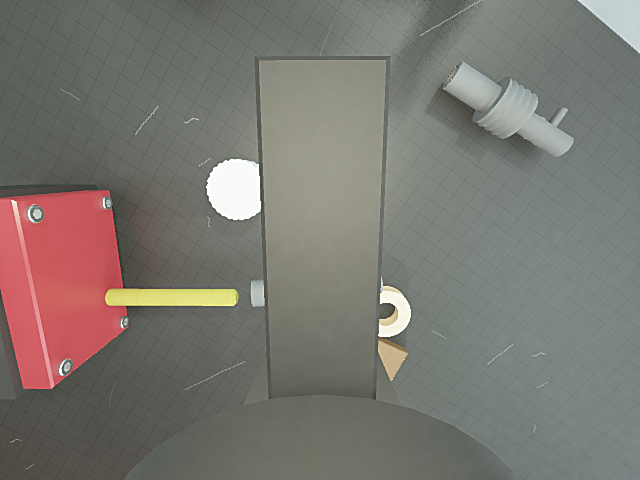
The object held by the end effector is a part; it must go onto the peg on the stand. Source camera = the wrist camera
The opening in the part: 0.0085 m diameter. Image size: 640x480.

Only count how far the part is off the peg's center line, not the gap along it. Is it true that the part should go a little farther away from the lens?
Yes
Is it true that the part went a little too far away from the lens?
No
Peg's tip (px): [236, 297]
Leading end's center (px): [252, 293]
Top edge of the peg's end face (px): [237, 291]
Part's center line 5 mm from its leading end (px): [263, 292]
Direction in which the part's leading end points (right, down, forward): [-0.99, 0.07, -0.09]
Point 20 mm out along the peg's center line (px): [279, 297]
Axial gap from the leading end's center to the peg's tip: 8 mm
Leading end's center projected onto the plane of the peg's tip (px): [235, 293]
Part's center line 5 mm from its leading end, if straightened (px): [263, 293]
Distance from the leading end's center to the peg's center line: 4 mm
